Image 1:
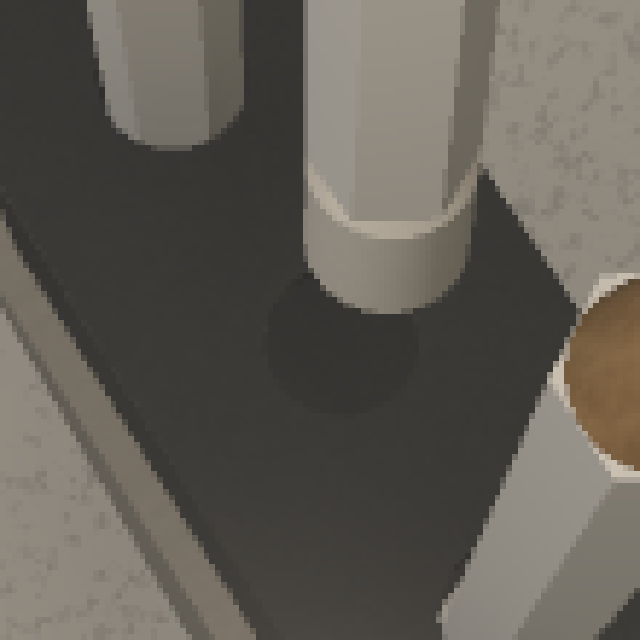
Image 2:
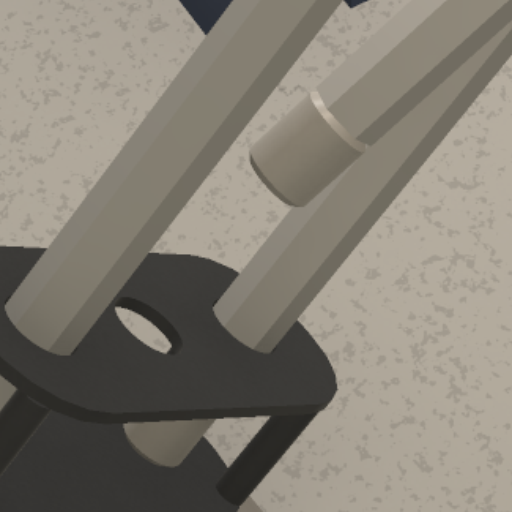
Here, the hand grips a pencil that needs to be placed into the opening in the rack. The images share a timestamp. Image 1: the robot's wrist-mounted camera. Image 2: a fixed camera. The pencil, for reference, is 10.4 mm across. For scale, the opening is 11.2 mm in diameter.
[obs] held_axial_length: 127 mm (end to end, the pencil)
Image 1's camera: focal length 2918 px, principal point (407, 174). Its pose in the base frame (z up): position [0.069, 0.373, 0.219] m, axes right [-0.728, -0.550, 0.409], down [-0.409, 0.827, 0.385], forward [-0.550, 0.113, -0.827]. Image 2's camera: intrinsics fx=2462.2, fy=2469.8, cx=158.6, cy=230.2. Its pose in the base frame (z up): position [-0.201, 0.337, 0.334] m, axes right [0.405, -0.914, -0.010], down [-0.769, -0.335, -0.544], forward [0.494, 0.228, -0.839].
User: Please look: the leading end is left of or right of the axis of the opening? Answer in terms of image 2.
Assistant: Right
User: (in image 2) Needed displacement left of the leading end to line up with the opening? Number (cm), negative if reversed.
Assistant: +0.1
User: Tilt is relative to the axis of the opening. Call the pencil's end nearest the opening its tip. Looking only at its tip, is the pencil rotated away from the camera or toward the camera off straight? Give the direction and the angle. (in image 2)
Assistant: Toward the camera, 5.8°
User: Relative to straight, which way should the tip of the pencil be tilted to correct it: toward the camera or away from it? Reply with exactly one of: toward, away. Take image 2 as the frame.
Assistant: away
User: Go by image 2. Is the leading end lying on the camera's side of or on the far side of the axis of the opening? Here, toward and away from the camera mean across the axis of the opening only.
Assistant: Camera's side
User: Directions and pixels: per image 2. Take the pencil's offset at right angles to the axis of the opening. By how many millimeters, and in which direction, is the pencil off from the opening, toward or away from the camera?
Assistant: 2 mm toward the camera
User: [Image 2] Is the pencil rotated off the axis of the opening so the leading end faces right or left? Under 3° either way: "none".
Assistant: Left
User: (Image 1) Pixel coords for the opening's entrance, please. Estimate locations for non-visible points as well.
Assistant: (342, 339)
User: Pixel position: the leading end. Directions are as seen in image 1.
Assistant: (386, 244)
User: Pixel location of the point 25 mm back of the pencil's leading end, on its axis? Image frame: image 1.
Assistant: (400, 49)
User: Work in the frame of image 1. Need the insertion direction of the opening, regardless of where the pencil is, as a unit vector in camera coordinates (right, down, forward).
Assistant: [-0.04, 0.27, 0.96]
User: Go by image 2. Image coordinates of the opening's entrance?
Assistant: (148, 325)
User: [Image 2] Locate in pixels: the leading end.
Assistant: (272, 181)
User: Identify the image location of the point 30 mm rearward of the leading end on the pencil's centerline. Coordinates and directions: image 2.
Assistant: (443, 26)
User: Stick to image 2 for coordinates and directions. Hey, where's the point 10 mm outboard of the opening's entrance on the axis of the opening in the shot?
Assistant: (191, 271)
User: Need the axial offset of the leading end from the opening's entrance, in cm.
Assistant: 2.8 cm
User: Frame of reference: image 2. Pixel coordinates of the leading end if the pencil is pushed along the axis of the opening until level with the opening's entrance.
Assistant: (151, 335)
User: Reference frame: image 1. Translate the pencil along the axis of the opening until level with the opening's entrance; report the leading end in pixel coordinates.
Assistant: (373, 340)
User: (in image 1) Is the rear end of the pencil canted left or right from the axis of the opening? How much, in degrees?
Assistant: Left, 0.2°
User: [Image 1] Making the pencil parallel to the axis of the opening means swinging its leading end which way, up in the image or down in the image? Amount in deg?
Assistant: Up, 11.2°
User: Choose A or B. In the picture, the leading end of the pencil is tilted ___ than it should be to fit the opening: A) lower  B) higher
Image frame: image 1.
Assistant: A
